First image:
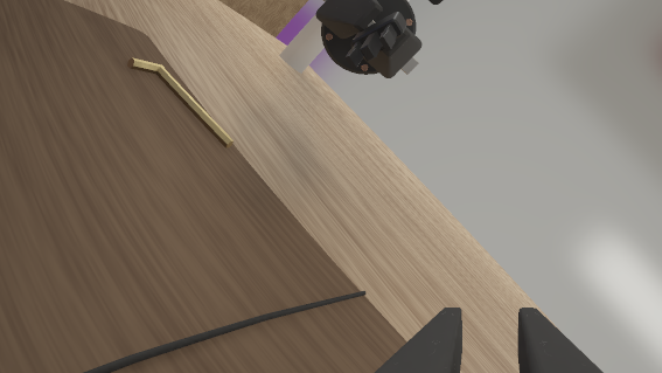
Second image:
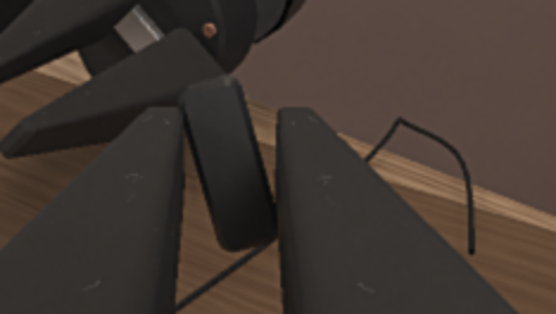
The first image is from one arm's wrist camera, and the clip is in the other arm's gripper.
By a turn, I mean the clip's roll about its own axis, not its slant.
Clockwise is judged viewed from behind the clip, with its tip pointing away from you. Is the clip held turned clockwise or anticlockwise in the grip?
anticlockwise
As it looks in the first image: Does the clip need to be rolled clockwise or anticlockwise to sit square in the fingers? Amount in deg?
16° anticlockwise
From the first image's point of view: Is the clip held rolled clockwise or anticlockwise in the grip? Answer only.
clockwise
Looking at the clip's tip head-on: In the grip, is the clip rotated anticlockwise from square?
no
